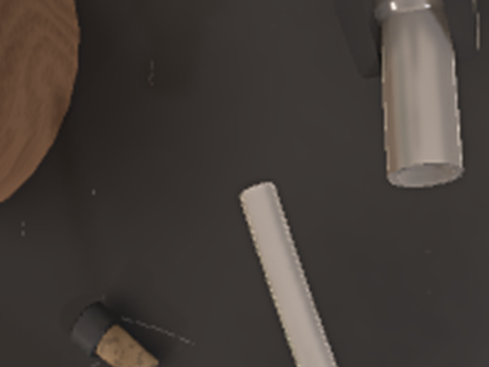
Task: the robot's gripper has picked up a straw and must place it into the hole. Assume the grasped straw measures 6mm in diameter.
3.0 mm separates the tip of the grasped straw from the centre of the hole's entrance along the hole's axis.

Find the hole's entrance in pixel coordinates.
(425, 175)
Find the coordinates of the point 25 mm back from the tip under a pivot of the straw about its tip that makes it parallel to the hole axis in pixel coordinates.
(266, 340)
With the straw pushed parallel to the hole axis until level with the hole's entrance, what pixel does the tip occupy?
(256, 173)
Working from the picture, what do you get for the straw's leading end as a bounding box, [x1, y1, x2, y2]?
[239, 182, 274, 198]
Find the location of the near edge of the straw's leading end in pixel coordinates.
(254, 185)
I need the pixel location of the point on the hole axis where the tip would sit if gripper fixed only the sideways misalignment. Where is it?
(426, 190)
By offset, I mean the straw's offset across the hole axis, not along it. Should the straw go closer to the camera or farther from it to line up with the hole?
Farther
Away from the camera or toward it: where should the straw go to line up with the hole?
Away from it
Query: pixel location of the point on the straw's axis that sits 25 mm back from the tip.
(304, 331)
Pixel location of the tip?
(257, 190)
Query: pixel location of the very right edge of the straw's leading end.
(274, 184)
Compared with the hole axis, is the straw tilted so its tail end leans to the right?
Yes
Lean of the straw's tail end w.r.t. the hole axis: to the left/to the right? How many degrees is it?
Right, 14.3°
